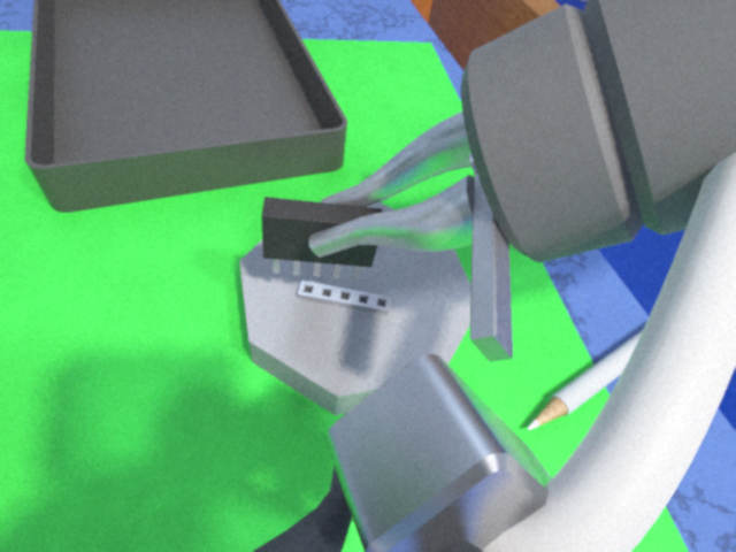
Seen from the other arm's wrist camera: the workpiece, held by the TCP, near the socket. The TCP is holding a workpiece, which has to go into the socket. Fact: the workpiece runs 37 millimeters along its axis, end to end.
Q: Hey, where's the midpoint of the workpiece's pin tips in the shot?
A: (316,273)
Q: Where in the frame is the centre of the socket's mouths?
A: (345,295)
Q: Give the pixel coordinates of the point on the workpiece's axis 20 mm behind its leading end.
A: (320,242)
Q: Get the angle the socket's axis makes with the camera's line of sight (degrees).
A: 36
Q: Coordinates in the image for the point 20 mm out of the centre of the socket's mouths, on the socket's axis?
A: (349,266)
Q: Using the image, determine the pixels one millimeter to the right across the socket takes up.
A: 2.3
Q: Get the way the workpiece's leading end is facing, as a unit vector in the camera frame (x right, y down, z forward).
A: [-0.15, 0.57, 0.81]
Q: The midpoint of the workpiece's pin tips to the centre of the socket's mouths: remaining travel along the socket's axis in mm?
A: 12.3 mm
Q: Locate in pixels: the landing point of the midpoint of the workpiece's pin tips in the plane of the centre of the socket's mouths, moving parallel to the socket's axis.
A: (315,291)
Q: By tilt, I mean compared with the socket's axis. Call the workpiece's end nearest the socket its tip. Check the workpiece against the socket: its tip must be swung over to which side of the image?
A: Right
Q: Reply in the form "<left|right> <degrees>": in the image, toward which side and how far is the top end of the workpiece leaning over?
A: right 2
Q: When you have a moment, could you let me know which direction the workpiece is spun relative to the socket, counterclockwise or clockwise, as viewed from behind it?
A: Counterclockwise
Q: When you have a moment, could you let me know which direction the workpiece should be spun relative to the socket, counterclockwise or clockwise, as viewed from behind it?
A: Clockwise
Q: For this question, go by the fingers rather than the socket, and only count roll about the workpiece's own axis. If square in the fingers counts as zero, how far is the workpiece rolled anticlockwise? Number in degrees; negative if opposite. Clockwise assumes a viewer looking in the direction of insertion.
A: 9
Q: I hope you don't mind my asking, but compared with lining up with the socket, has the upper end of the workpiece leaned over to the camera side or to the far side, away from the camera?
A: Camera side
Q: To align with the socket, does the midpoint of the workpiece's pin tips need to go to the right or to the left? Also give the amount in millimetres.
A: 12.6 mm right
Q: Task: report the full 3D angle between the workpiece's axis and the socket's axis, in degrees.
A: 3
